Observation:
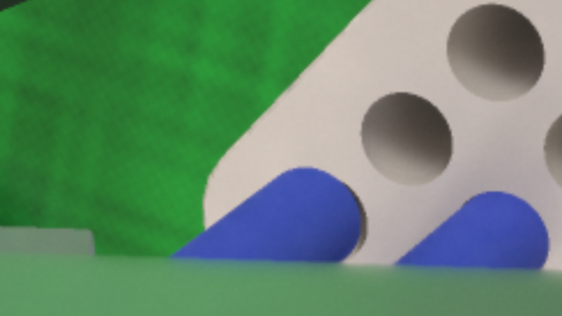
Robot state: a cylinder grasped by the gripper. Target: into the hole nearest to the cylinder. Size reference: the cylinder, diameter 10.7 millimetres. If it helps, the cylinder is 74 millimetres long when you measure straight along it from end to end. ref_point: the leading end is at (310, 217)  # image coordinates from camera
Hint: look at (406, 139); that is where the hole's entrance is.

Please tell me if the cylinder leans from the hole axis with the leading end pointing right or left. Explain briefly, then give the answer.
Leading end at (310, 217)
10 mm back along its center line: (272, 248)
If it were straight, that would be at (267, 249)
The difference has a component of 5.5 px right
At about 9.63 px/mm, that's 5.5 / 9.63 = 0.6 mm
Its tail end leans asin(0.6 / 10) = 3° that way, so its leading end points left
Answer: left
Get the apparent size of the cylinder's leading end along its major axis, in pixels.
107
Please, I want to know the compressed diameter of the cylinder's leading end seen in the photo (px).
92
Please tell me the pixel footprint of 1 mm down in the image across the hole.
8.4
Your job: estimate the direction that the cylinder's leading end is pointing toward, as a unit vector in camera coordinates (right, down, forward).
[0.50, -0.23, 0.83]
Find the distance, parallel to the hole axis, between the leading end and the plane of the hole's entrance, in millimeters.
28.1 mm
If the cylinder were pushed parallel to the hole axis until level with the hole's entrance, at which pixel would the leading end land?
(415, 142)
